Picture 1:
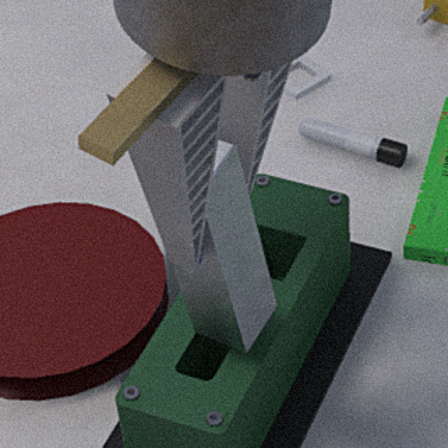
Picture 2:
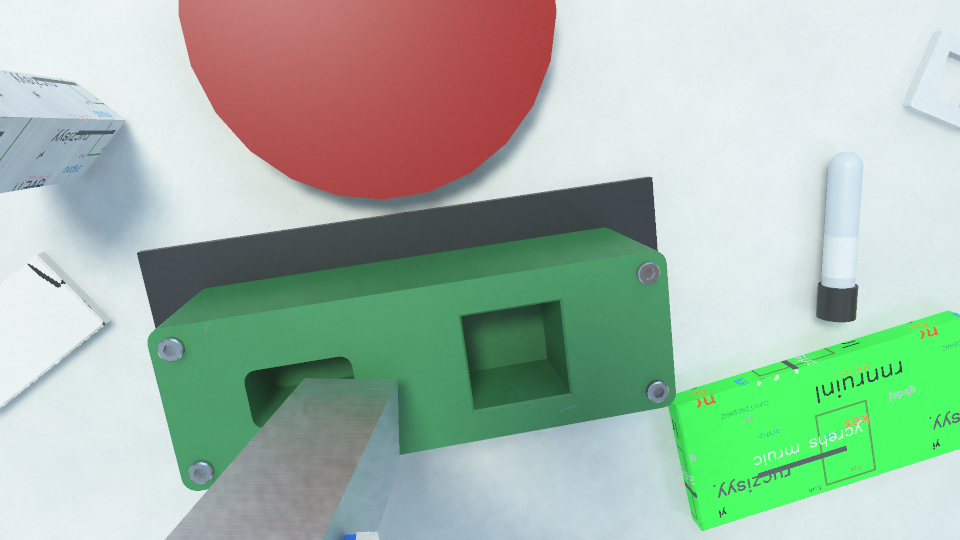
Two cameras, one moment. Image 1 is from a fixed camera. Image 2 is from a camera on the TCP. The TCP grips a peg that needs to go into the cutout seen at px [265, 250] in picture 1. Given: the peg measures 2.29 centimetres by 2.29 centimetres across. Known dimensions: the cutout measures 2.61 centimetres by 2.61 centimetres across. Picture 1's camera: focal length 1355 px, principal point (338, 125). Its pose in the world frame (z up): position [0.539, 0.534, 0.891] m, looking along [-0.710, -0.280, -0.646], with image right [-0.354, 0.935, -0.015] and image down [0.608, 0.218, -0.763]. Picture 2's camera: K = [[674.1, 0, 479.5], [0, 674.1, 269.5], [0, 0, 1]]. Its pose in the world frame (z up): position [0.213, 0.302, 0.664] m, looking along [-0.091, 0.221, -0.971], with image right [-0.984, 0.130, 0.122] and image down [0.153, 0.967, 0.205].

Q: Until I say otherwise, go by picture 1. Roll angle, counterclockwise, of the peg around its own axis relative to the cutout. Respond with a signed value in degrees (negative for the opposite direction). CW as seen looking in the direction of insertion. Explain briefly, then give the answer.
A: Across its tip, its midline runs from (212, 309) to (260, 329)
Matched to the cutout, that would run from (210, 312) to (262, 326)
So it's rolled about 8° clockwise
Final answer: -8
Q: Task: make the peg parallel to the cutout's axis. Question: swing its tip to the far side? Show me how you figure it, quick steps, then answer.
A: Tip at (236, 319)
50 mm back along its center line: (212, 239)
If it were straight, that would be at (227, 224)
The difference has a component of 12.6 px to the near side
At about 2.0 px/mm, that's 12.6 / 2.0 = 6.3 mm
Its tail end leans asin(6.3 / 50) = 7° that way, so its tip points to the far side
Final answer: no
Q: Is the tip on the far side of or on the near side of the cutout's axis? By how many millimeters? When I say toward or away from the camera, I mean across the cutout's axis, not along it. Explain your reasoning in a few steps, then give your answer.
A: Picture 1: tip at (236, 319), cutout at (265, 250)
Picture 2: tip at (353, 421), cutout at (517, 356)
Let g be the gap along the axis, d the offset away from picture 1's camera, and s the offset to the right in picture 1
s ≈ -13.5 mm
In picture 1 it looks -25.1 mm out along the axis: 0.7 g + 0.71 d + 0.01 s = -25.1
In picture 2 it looks -43.5 mm across the axis (right is positive): 0.99 d + 0.13 s = -43.5
Solving: g = 7.1 mm, d = -42.2 mm
Final answer: near side, 42.2 mm
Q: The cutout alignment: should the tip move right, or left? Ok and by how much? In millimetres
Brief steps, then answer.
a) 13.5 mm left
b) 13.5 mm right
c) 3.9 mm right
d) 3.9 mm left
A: Tip at (236, 319), cutout at (265, 250)
Gap along the axis ≈ 7.2 mm
Pushed straight in, it lands at (237, 332)
Its miss has a component of 34.5 px left
Scale that way ≈ 2.55 px/mm
Offset = 34.5 / 2.55 = 13.5 mm
Final answer: b
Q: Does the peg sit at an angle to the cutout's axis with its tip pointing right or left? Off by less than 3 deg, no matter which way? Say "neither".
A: right
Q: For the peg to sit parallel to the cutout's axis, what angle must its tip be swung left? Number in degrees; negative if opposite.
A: 6
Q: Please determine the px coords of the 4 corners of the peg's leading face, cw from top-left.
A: (226, 288), (275, 307), (246, 351), (197, 331)
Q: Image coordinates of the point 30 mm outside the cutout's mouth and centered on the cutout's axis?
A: (261, 196)
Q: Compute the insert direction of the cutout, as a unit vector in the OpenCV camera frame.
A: [0.02, 0.76, 0.65]
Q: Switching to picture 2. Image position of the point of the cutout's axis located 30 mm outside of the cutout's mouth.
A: (541, 401)
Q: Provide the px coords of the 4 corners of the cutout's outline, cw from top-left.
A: (461, 316), (560, 300), (570, 394), (474, 410)
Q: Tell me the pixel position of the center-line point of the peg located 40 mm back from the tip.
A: (305, 508)
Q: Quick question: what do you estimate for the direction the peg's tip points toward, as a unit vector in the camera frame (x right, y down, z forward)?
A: [0.04, -0.19, 0.98]
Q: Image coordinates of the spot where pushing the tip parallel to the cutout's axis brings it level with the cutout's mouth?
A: (354, 410)
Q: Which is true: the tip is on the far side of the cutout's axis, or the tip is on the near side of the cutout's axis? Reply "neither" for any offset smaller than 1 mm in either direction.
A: far side
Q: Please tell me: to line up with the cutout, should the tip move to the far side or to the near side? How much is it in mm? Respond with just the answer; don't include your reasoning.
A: near side, 6.8 mm
